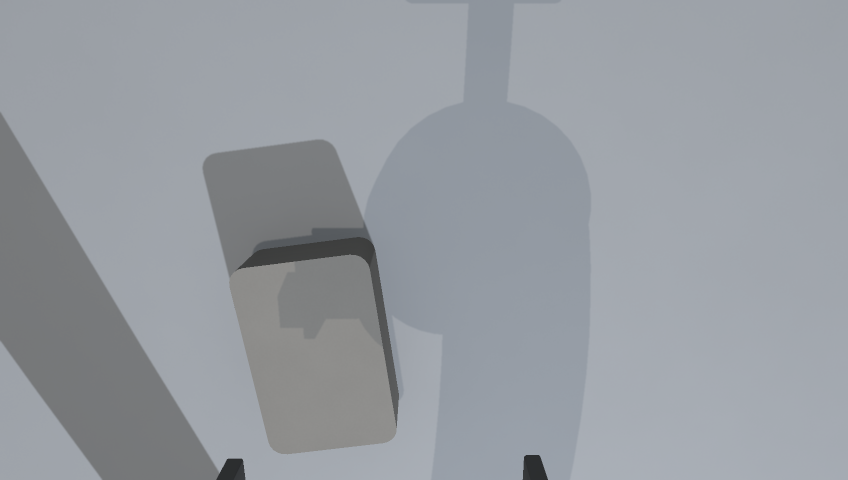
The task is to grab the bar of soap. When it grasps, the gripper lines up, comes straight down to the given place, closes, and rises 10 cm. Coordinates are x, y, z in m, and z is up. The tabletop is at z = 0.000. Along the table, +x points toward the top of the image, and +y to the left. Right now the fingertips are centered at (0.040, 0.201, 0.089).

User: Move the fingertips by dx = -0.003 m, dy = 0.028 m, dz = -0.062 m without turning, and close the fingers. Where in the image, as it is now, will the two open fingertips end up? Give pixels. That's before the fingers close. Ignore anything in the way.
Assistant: (224, 360) and (413, 359)

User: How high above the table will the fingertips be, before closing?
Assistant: 0.027 m

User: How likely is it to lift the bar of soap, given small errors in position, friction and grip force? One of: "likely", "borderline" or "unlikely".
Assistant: unlikely

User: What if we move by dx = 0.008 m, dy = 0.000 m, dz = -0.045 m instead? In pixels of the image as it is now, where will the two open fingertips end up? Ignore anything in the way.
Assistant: (288, 355) and (497, 353)

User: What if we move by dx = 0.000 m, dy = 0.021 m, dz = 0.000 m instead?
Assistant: (162, 472) and (440, 469)
